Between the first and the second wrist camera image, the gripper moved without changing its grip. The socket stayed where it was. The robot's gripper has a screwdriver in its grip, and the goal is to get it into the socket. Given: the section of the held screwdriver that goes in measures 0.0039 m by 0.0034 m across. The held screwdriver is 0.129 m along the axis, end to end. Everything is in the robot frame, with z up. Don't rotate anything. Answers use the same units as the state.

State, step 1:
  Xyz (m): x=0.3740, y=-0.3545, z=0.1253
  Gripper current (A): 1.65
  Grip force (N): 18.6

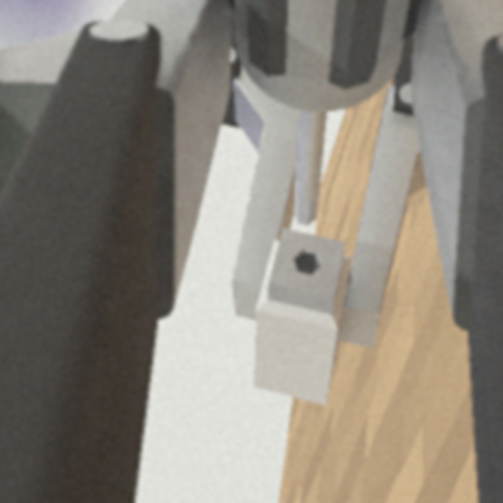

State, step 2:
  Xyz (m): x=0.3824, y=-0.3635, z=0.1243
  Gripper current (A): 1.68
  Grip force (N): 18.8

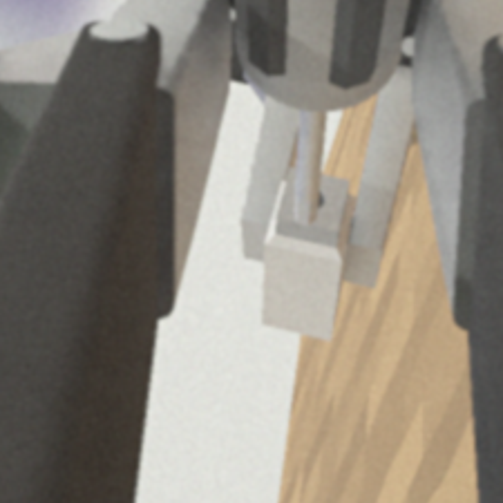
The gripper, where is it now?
x=0.3824, y=-0.3635, z=0.1243

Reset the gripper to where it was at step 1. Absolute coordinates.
x=0.3740, y=-0.3545, z=0.1253

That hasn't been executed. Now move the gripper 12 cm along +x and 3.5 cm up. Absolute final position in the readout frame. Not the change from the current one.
x=0.5024, y=-0.3635, z=0.1593
